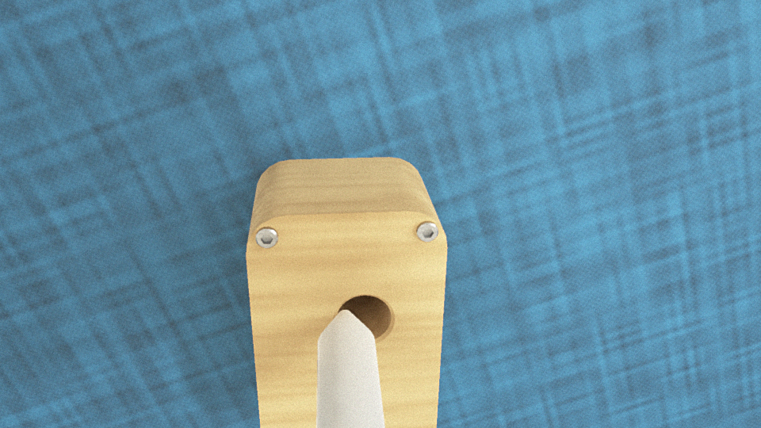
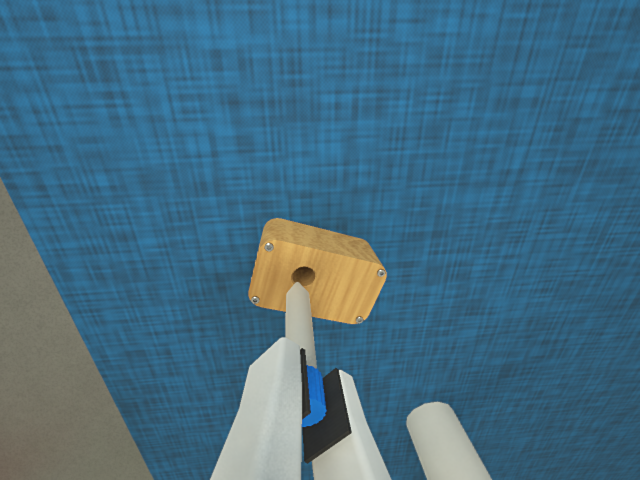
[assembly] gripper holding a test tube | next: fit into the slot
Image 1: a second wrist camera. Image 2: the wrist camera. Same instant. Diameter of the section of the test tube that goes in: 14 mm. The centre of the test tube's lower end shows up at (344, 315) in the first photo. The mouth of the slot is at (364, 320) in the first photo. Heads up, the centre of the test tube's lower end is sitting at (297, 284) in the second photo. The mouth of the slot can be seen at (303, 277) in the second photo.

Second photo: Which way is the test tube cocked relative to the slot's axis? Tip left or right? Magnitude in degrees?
0°
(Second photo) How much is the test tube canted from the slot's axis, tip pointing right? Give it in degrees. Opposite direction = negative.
0
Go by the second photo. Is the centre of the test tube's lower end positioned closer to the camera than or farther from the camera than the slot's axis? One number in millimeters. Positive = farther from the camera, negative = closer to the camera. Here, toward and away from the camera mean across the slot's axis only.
3.8
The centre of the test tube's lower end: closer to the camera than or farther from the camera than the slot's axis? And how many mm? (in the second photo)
Farther, 3.8 mm
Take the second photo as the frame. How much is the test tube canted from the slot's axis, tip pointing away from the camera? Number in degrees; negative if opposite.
-1
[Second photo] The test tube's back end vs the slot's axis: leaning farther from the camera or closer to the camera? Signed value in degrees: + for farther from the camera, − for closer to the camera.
1
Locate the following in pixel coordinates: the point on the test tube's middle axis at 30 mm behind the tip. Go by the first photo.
(348, 393)
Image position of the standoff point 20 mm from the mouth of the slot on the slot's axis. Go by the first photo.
(370, 369)
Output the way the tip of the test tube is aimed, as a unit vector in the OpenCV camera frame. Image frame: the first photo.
[-0.08, -0.42, 0.90]
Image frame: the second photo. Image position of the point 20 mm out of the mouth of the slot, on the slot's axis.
(305, 296)
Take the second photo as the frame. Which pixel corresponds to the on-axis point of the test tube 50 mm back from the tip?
(299, 346)
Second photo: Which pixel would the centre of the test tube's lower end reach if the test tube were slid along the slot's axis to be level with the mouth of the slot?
(297, 283)
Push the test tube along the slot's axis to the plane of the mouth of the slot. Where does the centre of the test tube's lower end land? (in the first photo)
(344, 312)
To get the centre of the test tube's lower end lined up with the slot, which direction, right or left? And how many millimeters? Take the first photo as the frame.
Right, 4.8 mm
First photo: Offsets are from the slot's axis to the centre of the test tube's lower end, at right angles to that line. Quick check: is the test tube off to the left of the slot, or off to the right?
It's off to the left.
